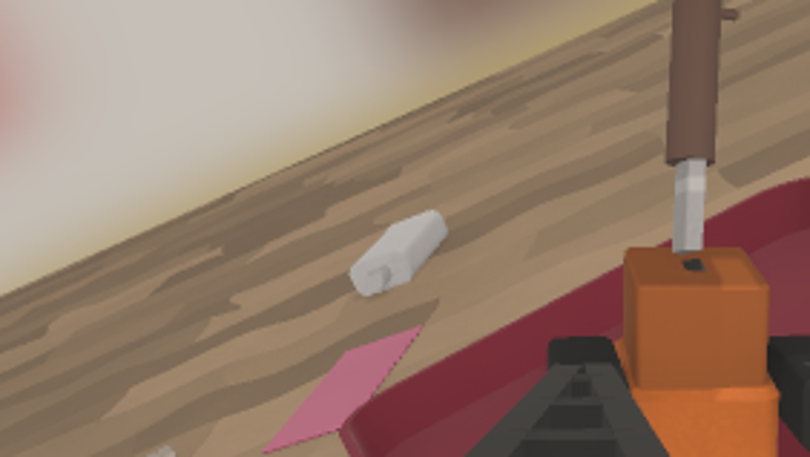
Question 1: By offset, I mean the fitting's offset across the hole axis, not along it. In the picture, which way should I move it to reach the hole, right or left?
right
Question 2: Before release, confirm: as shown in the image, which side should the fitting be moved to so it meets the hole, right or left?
Right
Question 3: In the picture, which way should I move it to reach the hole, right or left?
right
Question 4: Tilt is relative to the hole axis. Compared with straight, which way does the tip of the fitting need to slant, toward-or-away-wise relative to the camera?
Away from the camera
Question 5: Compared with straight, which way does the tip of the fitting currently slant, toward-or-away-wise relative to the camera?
Toward the camera
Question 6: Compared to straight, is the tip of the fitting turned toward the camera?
Yes
